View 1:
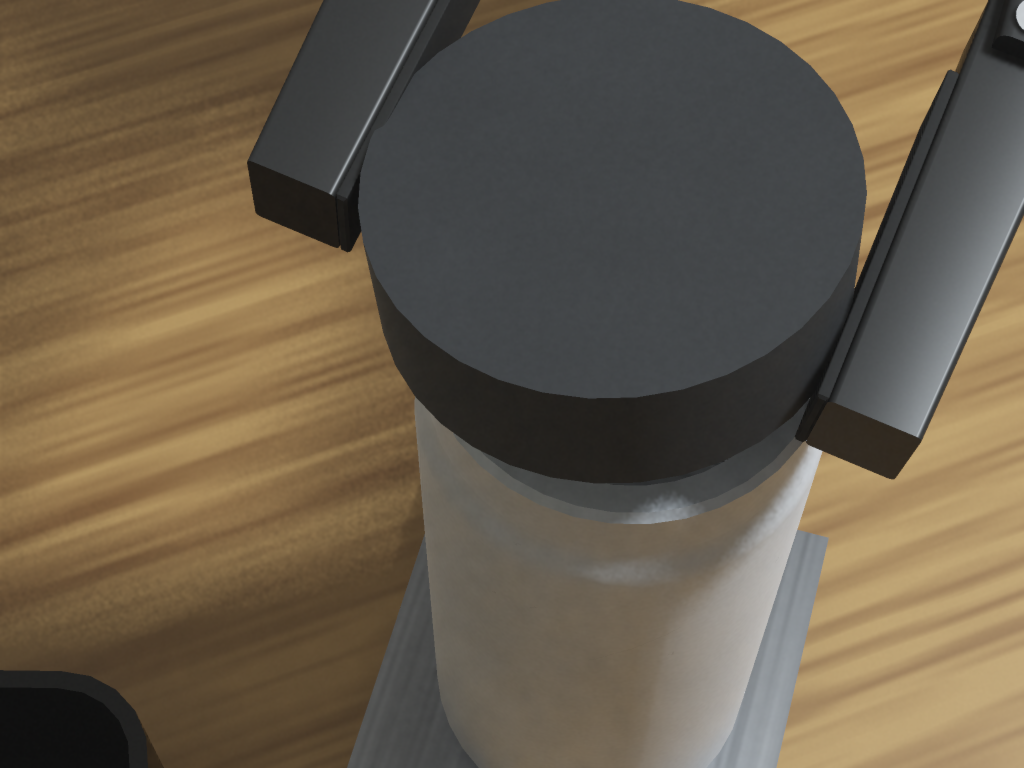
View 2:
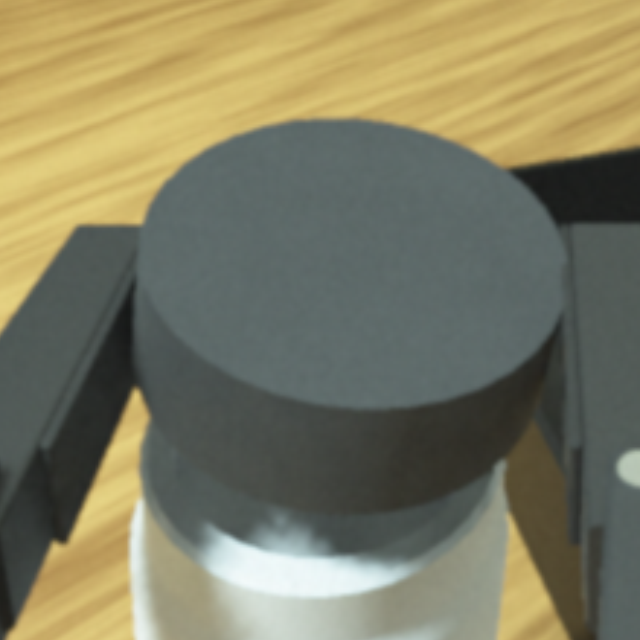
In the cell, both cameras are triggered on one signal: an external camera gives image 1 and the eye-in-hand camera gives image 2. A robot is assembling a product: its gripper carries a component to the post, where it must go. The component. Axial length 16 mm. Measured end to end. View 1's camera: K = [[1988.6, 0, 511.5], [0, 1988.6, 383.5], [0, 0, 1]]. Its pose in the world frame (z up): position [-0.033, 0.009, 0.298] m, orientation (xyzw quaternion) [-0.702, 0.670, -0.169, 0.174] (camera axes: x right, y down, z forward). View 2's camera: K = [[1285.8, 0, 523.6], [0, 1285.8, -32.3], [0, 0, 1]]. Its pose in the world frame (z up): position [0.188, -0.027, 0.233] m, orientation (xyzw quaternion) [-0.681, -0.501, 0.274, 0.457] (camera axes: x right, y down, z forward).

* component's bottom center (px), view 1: [614, 278]
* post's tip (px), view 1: [627, 333]
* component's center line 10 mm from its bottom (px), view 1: [611, 219]
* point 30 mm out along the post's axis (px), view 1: [645, 177]
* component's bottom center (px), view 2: [343, 344]
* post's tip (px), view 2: [326, 433]
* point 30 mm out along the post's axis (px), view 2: [331, 235]
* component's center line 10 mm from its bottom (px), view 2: [353, 281]
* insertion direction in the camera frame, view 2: [-0.08, 0.90, 0.43]
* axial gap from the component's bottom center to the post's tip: 12.9 mm
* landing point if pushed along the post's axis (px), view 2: [341, 424]
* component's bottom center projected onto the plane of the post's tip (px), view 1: [608, 339]
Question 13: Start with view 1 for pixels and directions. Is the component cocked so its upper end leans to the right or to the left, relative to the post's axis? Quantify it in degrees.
5° left
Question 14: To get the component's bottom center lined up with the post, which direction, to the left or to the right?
right
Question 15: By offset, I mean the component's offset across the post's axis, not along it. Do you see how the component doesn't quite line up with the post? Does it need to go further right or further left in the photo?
It needs to go further right.
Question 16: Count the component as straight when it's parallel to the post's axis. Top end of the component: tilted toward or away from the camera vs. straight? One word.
away
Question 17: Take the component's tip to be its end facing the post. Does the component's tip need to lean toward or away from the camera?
It needs to lean away from the camera.
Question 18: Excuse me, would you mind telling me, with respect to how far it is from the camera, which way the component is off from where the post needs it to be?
Too near the camera
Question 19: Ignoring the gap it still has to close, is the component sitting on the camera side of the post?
Yes
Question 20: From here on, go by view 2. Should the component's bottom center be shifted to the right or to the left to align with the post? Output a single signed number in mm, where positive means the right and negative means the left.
-1.8
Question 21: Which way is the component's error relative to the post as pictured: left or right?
Right
